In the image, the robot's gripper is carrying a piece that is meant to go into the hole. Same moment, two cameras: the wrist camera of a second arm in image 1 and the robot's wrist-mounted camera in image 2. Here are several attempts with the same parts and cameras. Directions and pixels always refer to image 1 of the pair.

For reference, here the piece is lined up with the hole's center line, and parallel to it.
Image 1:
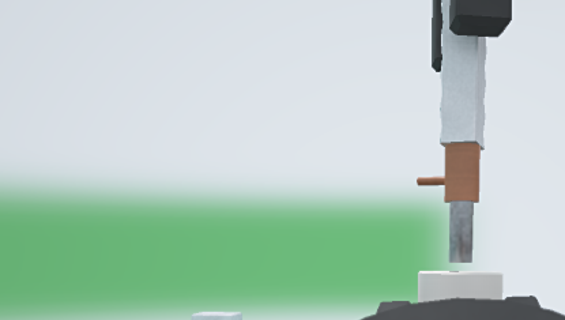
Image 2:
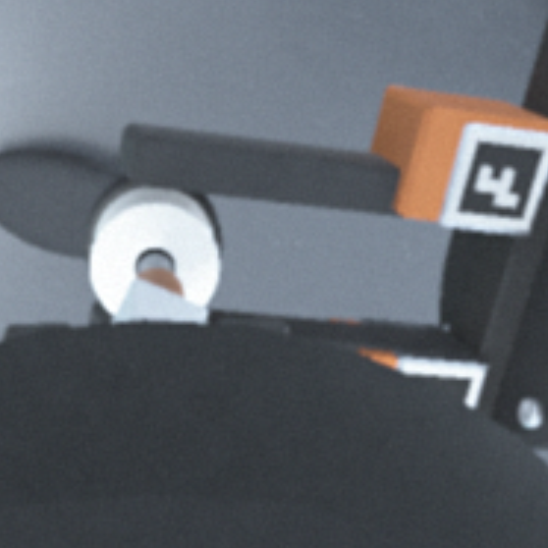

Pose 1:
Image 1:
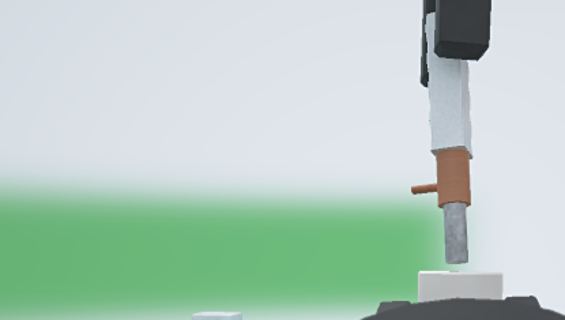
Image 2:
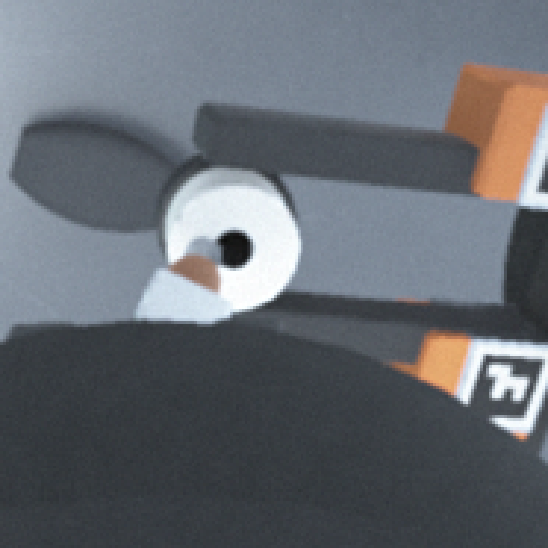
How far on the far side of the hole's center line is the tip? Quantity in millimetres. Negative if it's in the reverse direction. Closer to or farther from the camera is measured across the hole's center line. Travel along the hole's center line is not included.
+4.7
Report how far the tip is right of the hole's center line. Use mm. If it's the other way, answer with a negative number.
-0.8
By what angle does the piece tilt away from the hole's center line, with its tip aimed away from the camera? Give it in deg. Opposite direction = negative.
-8
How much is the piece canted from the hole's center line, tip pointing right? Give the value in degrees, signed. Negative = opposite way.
+3

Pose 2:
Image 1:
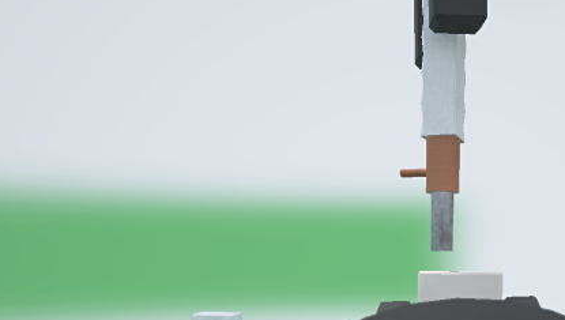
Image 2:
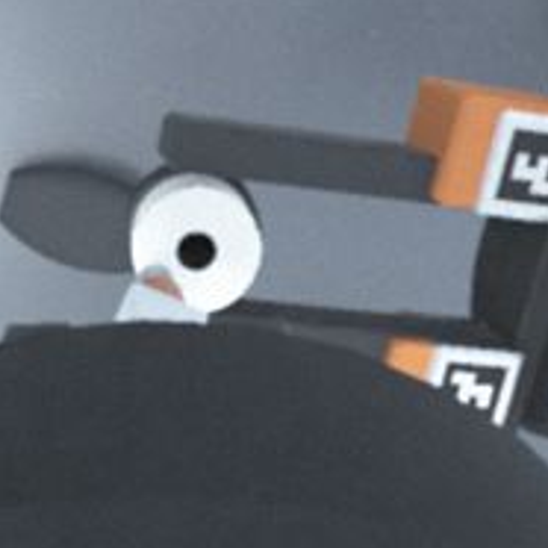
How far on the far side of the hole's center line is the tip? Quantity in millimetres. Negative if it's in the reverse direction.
+5.9
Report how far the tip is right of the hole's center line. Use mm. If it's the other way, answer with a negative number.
-4.6
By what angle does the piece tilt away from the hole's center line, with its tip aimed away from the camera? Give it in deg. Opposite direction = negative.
0
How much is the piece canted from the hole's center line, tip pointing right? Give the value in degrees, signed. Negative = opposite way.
0
